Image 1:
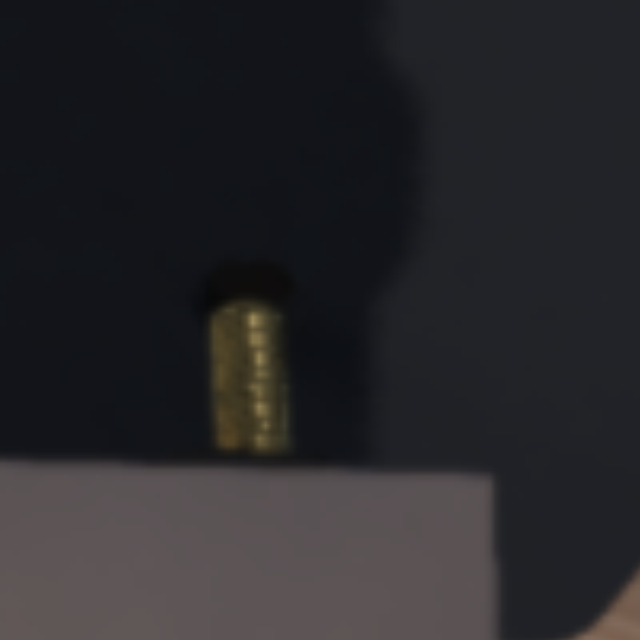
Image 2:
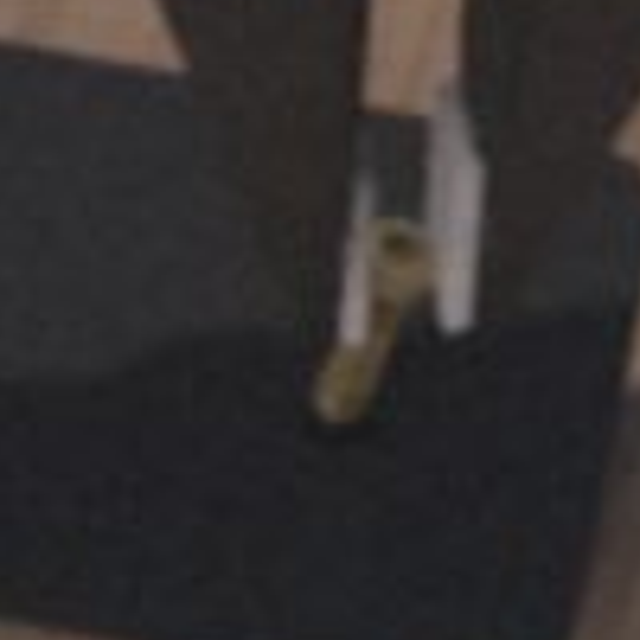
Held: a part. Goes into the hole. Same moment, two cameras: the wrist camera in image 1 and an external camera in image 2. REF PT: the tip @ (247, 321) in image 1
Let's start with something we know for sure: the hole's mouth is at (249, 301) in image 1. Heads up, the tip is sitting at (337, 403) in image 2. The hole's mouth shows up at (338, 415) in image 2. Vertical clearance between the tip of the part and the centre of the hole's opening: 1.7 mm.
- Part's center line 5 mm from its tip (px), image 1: (250, 398)
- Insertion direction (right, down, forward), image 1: [0.02, -0.71, 0.70]
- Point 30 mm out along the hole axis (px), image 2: (350, 192)
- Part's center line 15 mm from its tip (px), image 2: (387, 275)
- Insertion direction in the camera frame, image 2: [0.10, 0.56, 0.82]
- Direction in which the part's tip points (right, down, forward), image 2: [-0.13, 0.66, 0.74]
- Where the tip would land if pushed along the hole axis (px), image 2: (337, 415)
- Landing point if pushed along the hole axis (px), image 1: (249, 300)
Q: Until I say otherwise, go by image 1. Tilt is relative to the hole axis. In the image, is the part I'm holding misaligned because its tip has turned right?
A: No
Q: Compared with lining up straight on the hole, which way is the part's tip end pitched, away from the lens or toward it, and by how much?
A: Toward the lens, 14°
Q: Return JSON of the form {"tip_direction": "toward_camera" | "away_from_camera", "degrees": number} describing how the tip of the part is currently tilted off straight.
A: {"tip_direction": "toward_camera", "degrees": 14}
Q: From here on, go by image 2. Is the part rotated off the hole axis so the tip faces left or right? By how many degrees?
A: Left, 12°
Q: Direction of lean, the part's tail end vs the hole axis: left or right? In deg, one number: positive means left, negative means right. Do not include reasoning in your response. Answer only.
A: -12
